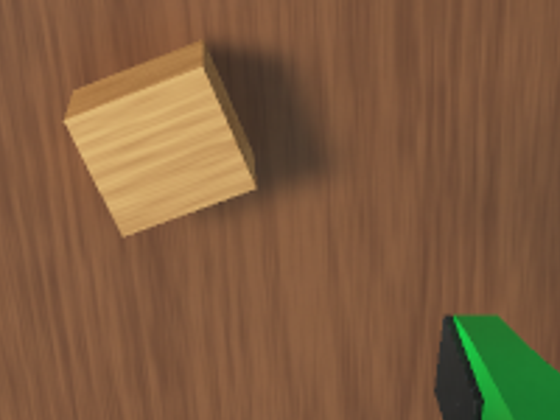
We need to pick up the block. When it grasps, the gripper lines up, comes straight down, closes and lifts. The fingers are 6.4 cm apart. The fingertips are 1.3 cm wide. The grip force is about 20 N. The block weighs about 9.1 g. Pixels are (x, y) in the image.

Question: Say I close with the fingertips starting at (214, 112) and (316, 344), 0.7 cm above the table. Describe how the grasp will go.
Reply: A finger hits the block on the way in.
